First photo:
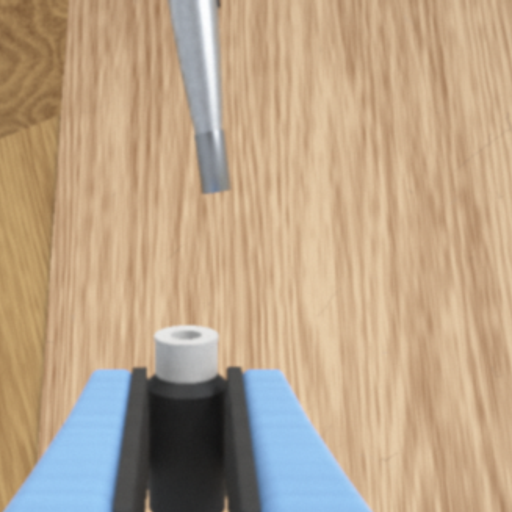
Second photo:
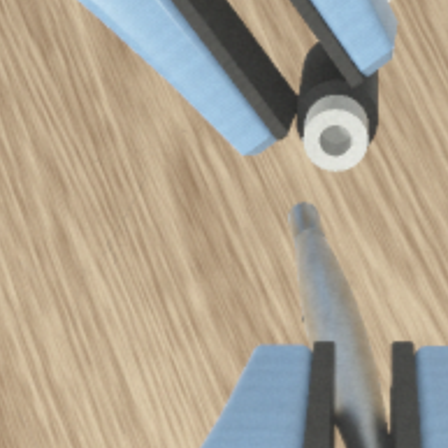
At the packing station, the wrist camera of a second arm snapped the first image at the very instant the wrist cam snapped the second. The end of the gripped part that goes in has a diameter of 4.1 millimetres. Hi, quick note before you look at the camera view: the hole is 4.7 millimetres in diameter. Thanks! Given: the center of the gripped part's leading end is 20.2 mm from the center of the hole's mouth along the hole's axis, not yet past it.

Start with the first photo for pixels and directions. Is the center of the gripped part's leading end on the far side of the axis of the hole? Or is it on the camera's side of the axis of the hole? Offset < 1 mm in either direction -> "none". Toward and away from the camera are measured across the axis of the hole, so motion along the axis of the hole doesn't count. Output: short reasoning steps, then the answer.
The first photo: tip at (216, 192), hole at (186, 334)
The second photo: tip at (303, 216), hole at (335, 140)
Let g be the gap along the axis, d the offset away from the first photo's camera, and s the offset to the right in the first photo
s ≈ 4.2 mm
In the first photo it looks 19.1 mm out along the axis: 0.95 g + 0.3 d - 0.01 s = 19.1
In the second photo it looks -3.6 mm across the axis (right is positive): 0.63 d - 0.78 s = -3.6
Solving: g = 20.3 mm, d = -0.5 mm
Answer: none
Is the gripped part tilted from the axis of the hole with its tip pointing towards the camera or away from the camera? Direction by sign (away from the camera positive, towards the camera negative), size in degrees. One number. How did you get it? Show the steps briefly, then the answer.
If it were straight, the gripped part would be seen about 82° from end-on
It's seen about 88° from end-on
Its back end leans 88 - 82 = 6° away from the camera, so its tip points towards the camera
Answer: -6
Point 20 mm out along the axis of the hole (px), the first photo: (185, 193)
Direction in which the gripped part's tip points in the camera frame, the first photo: [0.16, 0.95, 0.28]
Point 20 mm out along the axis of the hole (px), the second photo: (331, 201)
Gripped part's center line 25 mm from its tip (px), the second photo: (330, 313)
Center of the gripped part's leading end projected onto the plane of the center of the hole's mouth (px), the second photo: (309, 154)
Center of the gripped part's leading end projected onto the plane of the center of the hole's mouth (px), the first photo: (215, 335)
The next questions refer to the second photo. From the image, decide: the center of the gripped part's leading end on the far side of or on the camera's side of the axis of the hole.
Far side
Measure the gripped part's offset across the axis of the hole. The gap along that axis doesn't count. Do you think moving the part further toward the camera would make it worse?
No
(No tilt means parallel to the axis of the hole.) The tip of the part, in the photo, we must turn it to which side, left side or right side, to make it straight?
right
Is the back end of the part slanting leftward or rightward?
It slants rightward.
